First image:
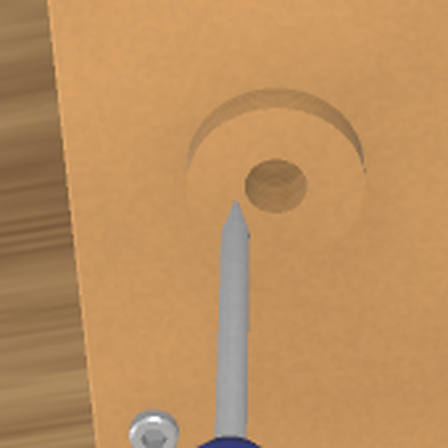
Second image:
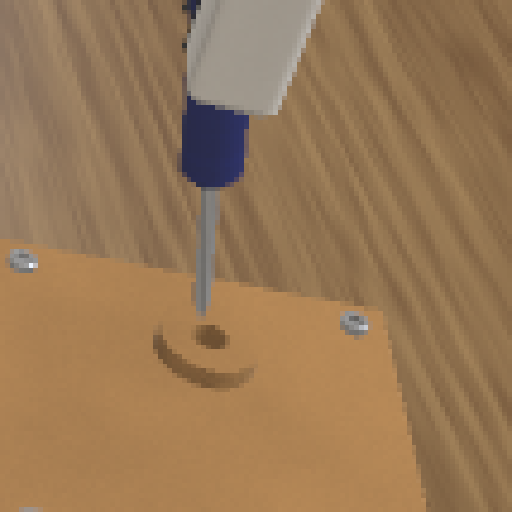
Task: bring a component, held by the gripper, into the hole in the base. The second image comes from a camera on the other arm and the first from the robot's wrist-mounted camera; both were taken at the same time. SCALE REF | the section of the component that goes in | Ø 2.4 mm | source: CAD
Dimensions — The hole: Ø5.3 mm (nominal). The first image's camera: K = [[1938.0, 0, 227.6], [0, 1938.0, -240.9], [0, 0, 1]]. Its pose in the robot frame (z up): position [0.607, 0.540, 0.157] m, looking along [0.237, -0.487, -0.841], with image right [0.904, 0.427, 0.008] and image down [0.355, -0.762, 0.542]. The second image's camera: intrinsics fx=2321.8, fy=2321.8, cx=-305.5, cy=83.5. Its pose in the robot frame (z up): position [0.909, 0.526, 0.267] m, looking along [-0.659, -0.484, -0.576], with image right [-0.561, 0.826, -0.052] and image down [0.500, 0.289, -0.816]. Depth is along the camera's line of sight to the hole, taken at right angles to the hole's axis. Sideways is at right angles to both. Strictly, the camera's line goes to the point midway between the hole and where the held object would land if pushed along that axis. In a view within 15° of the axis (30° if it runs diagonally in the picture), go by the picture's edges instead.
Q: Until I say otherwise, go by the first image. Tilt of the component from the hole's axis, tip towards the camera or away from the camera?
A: towards

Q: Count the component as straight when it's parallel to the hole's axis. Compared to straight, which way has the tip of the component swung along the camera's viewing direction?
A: Toward the camera

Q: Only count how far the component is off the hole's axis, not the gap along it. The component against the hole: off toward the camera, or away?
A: away
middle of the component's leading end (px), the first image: [236, 202]
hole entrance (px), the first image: [275, 186]
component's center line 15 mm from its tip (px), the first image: [232, 345]
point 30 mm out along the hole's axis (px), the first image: [283, 425]
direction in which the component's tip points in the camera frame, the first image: [0.02, -0.55, 0.83]
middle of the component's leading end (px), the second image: [200, 318]
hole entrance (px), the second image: [210, 336]
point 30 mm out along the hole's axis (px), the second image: [274, 177]
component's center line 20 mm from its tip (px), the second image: [208, 209]
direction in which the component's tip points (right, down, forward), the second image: [0.06, 0.83, 0.55]
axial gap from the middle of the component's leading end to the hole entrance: 0.2 mm
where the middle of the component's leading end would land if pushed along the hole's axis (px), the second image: [200, 319]
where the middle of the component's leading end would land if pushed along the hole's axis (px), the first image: [236, 200]
